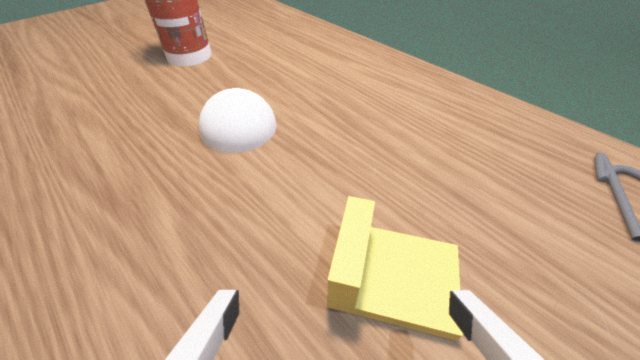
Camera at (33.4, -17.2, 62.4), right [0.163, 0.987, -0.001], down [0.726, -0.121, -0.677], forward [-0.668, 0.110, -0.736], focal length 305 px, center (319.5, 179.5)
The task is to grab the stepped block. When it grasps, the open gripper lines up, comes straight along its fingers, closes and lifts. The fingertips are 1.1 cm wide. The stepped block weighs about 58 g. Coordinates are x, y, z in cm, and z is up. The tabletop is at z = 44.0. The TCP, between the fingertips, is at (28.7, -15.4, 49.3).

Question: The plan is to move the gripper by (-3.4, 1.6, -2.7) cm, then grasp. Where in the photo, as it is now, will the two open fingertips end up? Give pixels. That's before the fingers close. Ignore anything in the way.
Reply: (277, 256) and (433, 257)

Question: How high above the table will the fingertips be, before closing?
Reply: 2.6 cm

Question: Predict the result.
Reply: It's held firmly, and lifts cleanly.
